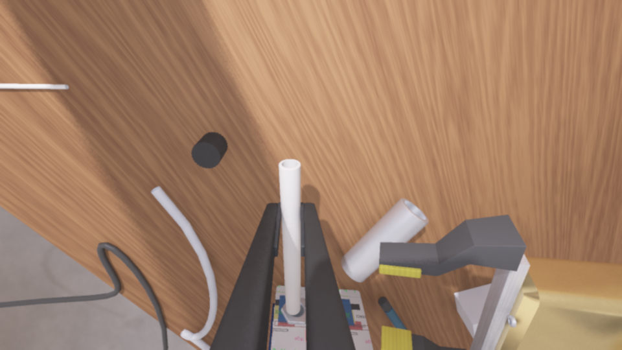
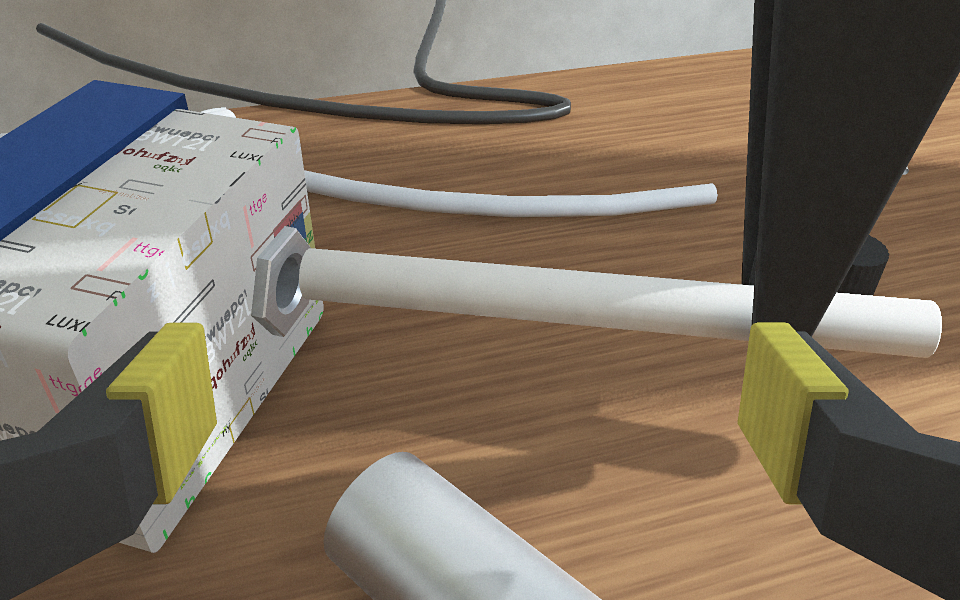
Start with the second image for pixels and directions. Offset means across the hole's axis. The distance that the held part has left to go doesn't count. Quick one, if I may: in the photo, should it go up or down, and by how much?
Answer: Down, 2.9 mm

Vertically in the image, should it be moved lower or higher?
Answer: Lower

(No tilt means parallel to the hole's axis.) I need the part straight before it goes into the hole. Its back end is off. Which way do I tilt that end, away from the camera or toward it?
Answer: Toward the camera.

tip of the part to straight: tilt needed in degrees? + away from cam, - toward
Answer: +3°

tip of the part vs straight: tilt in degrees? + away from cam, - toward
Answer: -3°

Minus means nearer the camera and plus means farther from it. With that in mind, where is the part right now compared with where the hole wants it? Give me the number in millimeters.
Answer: +1.7 mm

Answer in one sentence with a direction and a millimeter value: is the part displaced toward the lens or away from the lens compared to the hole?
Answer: It is displaced 1.7 mm away from the lens.

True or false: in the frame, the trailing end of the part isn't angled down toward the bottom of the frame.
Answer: True
